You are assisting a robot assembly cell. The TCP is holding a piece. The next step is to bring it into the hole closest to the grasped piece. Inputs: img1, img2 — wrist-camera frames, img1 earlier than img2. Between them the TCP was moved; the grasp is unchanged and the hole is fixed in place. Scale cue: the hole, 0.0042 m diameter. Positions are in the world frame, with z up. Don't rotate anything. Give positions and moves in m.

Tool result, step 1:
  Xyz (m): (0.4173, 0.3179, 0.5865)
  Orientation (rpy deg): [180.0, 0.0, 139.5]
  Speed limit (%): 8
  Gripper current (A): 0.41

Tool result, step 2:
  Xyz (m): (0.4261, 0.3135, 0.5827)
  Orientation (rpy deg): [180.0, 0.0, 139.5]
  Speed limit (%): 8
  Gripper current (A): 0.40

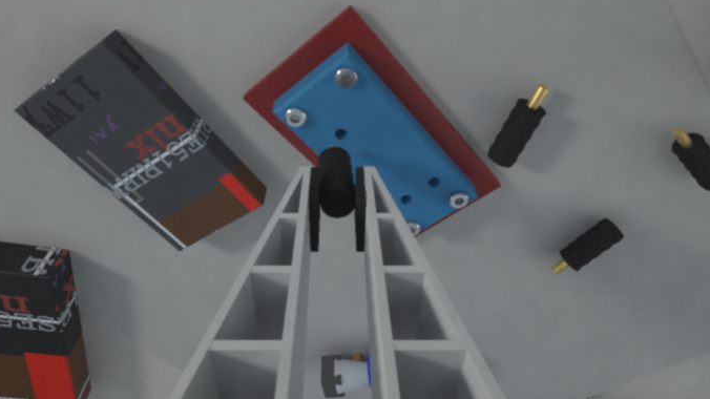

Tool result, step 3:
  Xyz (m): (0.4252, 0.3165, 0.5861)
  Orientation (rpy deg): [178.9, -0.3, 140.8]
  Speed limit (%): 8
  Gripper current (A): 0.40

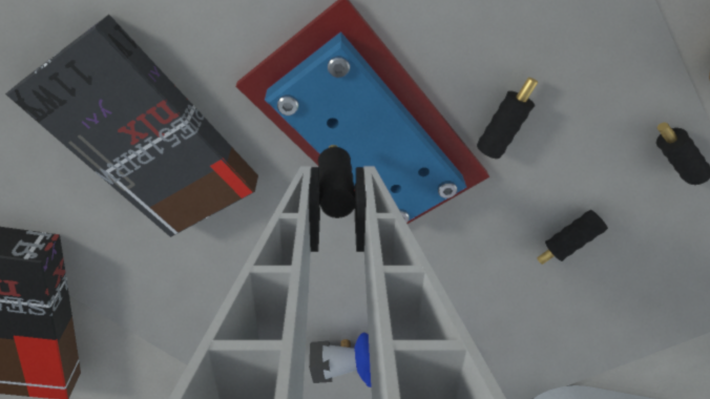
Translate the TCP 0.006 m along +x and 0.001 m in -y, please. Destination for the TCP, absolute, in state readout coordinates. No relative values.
(0.4312, 0.3155, 0.5861)
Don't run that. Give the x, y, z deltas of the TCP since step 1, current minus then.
(0.0079, -0.0014, -0.0004)
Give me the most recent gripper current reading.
0.40 A
